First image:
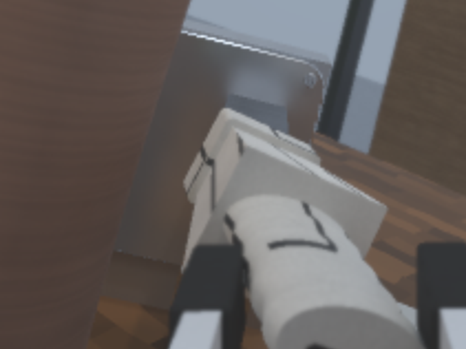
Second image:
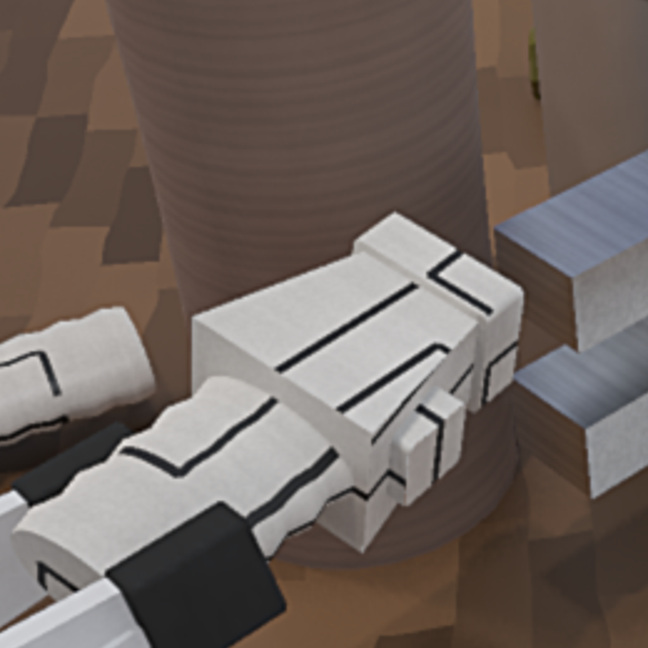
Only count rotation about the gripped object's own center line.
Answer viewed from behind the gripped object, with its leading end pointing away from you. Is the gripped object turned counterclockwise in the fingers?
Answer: no
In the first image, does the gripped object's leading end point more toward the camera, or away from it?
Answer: away
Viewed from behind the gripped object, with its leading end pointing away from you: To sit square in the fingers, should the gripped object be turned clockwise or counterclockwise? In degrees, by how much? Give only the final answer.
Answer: counterclockwise, 29°
